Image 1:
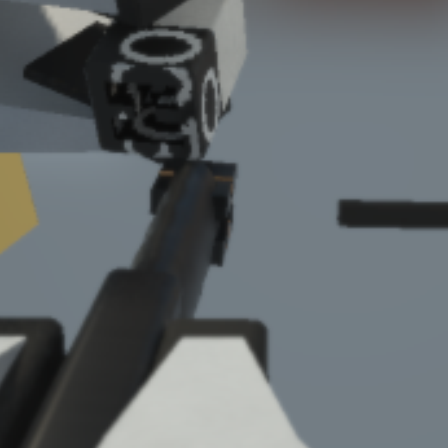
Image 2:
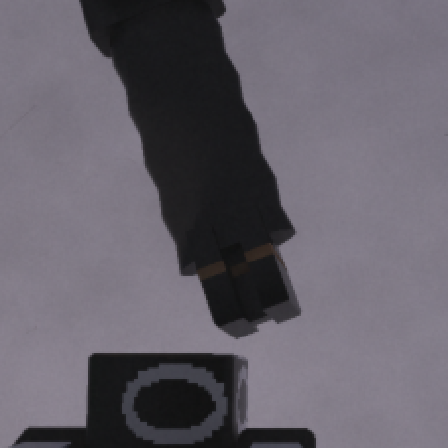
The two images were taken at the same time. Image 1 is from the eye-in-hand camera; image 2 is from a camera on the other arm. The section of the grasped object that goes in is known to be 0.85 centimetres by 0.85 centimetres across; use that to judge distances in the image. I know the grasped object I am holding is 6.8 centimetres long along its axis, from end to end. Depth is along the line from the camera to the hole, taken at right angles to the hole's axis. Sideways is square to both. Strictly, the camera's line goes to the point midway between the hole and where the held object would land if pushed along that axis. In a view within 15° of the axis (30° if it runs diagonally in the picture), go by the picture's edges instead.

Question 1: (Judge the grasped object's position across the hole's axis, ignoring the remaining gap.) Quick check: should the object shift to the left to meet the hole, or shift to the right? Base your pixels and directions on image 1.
It should shift to the left.
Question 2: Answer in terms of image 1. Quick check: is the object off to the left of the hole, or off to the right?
It's off to the right.
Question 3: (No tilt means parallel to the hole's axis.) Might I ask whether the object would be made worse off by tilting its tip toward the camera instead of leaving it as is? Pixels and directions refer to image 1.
No
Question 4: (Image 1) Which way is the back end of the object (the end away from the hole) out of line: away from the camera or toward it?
Toward it
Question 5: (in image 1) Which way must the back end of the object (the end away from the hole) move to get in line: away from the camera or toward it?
Away from the camera
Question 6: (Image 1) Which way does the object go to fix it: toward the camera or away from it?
Toward the camera, 4.3 mm.
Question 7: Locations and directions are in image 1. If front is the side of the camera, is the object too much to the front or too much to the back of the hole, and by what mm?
Too much to the back, 4.3 mm.
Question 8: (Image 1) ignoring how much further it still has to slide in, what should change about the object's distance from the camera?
make it closer
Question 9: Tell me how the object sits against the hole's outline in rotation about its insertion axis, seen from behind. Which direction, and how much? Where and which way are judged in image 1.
Clockwise, 6 degrees
